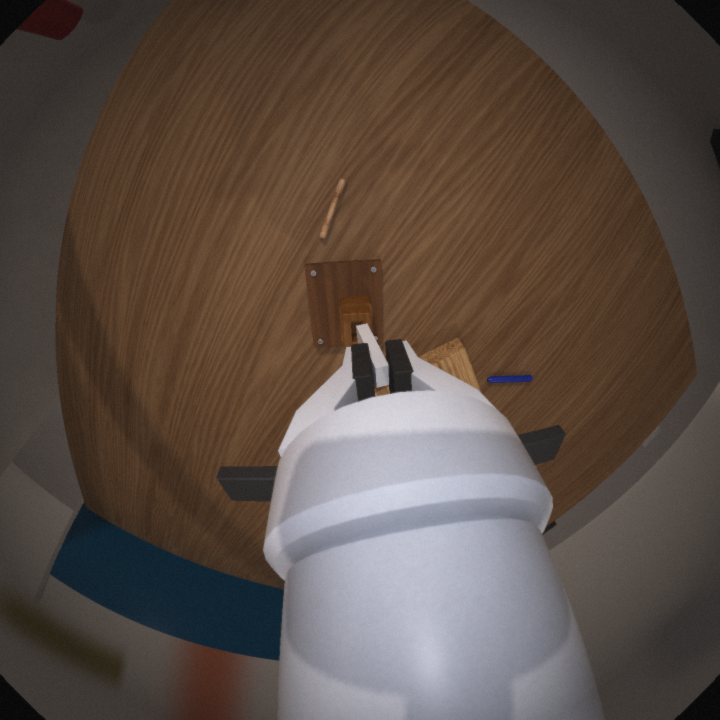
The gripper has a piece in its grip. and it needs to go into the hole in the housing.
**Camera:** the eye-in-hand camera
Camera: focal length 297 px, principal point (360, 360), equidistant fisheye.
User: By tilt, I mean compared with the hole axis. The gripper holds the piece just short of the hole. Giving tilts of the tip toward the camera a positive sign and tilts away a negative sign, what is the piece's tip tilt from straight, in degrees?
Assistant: +9°
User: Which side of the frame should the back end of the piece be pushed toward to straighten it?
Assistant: Left
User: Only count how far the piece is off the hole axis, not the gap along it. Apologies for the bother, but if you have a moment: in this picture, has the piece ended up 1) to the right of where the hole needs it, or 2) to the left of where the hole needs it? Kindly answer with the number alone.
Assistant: 1
